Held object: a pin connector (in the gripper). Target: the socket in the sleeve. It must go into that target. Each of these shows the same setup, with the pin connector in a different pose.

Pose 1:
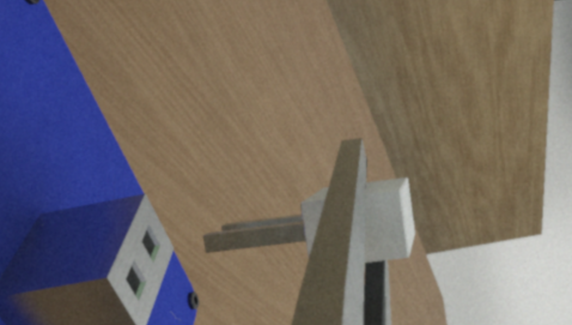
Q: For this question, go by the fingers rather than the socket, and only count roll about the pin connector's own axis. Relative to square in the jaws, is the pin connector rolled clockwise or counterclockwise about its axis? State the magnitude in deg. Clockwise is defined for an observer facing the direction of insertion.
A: 28 degrees clockwise
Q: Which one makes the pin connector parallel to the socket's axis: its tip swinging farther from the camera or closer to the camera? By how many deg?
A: 1 degree farther
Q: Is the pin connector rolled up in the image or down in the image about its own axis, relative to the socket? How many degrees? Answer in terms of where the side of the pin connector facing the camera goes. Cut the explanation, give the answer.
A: 28 degrees up
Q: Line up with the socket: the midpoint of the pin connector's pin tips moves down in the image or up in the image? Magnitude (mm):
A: 2.2 mm down
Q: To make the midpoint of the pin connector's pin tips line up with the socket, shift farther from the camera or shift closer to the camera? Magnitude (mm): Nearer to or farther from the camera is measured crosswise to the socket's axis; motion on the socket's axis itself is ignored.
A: 3.2 mm closer
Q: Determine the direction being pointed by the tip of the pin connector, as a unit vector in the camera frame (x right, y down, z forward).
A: [-0.99, 0.12, 0.09]
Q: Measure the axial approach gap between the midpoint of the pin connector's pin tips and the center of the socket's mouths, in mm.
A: 15.3

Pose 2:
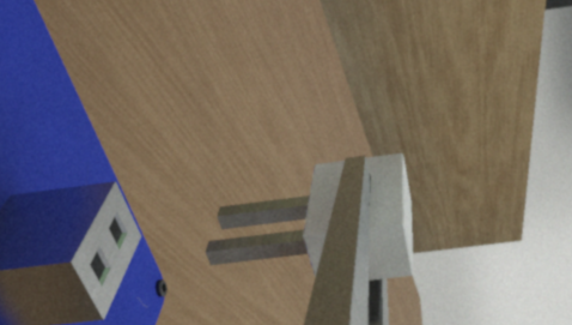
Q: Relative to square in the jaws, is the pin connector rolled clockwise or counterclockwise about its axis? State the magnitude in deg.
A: 0 degrees
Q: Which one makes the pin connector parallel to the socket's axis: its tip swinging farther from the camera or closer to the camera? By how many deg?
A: 0 degrees
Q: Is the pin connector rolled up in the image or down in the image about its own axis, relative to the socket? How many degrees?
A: 0 degrees
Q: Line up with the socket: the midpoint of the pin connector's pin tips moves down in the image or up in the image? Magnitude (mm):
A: 0.0 mm
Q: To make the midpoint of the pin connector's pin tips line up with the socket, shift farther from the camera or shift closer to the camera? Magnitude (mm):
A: 0.0 mm
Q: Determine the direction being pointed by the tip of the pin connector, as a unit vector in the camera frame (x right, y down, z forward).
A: [-0.99, 0.12, 0.09]
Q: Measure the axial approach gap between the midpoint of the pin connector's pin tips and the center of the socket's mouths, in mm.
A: 23.5

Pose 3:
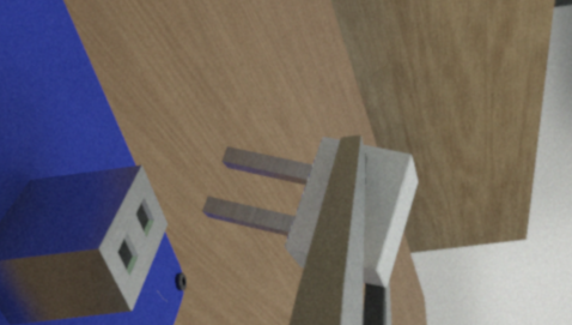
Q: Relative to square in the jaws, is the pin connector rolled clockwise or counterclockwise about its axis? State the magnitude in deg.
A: 30 degrees counterclockwise
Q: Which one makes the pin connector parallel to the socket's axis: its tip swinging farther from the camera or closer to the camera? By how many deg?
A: 9 degrees closer
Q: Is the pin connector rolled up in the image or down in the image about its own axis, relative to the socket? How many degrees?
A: 32 degrees down
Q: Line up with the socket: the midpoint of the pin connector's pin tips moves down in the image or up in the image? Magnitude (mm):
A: 8.9 mm down
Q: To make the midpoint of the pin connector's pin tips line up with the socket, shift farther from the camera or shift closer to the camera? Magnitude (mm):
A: 12.7 mm closer
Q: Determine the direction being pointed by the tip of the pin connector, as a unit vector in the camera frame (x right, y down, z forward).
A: [-0.95, -0.22, 0.21]
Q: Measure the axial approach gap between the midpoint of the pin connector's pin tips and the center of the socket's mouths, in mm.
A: 13.9

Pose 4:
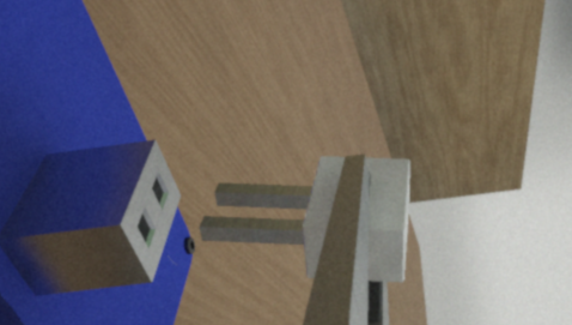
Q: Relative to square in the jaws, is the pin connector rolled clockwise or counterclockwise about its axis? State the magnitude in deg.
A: 0 degrees
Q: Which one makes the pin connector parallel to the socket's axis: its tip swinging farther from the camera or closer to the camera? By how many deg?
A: 2 degrees farther
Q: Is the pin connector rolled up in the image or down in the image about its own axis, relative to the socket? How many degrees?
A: 4 degrees up
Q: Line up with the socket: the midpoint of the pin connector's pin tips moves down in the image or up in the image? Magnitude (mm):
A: 1.9 mm up
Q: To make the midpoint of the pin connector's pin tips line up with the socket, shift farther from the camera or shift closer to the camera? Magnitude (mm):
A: 1.0 mm closer
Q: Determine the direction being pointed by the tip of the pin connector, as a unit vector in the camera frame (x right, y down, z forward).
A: [-1.00, -0.04, 0.04]
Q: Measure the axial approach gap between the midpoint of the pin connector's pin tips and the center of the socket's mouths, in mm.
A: 11.7

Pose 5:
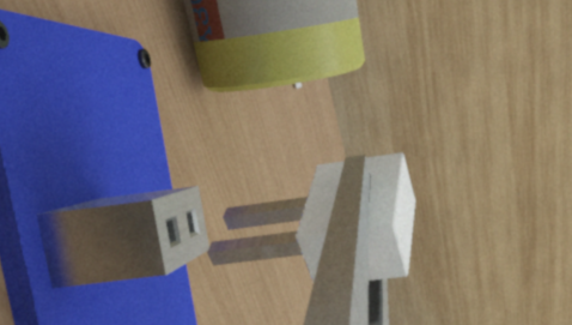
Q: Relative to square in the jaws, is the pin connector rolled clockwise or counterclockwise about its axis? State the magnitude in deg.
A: 0 degrees
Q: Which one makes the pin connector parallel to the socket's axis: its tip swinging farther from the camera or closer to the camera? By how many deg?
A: 6 degrees closer
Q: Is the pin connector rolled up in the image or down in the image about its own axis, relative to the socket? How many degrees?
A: 28 degrees down
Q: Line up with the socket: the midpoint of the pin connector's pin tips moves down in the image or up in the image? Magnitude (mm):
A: 2.9 mm up
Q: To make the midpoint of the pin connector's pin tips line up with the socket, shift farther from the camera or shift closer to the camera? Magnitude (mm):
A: 4.9 mm farther
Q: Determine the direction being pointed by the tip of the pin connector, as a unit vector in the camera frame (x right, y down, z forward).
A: [-0.97, 0.12, 0.20]
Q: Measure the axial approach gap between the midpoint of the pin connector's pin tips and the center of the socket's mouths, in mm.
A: 9.8

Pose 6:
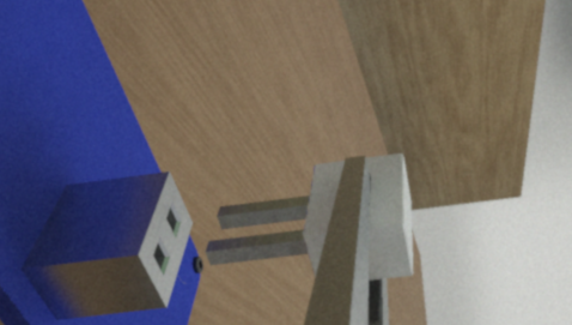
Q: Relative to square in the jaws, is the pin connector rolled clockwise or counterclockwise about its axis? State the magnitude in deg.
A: 0 degrees
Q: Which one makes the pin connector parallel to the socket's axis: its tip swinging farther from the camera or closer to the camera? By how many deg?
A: 0 degrees
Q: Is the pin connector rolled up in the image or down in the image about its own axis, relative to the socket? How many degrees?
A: 4 degrees up
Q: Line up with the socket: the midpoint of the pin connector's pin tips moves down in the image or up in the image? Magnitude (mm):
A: 0.7 mm up
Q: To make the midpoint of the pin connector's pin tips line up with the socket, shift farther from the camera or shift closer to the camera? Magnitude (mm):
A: 6.1 mm farther
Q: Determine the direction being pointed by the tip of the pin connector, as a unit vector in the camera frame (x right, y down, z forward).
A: [-0.99, 0.12, 0.09]
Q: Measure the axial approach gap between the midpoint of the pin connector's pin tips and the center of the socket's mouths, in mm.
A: 12.9

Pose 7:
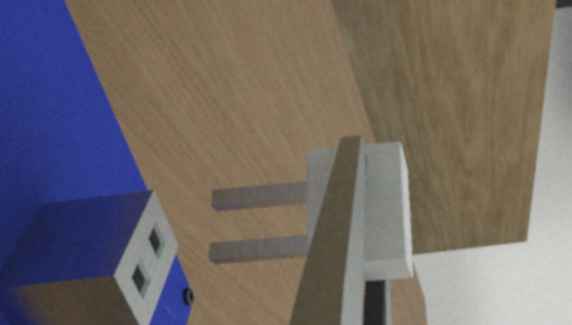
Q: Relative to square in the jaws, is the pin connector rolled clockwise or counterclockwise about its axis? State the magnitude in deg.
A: 32 degrees counterclockwise
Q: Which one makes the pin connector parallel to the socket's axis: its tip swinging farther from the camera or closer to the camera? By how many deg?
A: 0 degrees
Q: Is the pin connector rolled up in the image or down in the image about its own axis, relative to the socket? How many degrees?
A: 32 degrees down
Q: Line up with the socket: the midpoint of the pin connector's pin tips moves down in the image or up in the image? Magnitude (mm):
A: 5.1 mm down
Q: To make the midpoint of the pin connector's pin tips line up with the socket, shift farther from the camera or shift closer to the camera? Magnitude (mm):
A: 5.1 mm closer
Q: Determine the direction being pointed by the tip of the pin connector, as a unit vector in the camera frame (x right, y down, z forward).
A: [-0.99, 0.08, 0.10]
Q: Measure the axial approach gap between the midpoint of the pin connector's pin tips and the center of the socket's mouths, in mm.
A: 12.5

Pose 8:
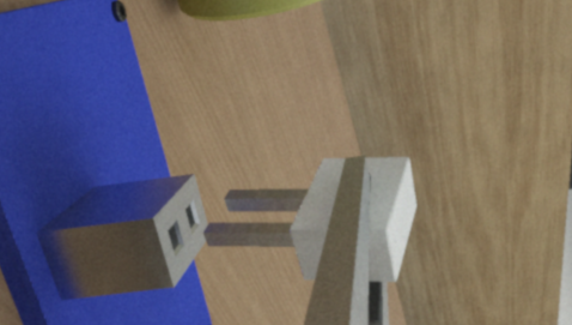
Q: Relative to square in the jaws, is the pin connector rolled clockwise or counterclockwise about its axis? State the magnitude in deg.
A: 0 degrees
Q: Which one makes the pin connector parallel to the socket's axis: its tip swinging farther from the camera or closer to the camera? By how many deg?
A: 8 degrees closer
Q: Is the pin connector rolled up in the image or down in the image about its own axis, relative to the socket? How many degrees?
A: 15 degrees down
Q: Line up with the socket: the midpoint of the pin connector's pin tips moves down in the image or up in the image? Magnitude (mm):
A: 1.3 mm down
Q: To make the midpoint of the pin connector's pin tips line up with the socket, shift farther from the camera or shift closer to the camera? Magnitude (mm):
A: 2.4 mm farther
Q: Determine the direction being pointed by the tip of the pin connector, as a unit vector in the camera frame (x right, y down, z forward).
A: [-0.97, -0.01, 0.23]
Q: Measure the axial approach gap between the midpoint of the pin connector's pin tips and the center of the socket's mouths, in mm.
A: 9.0
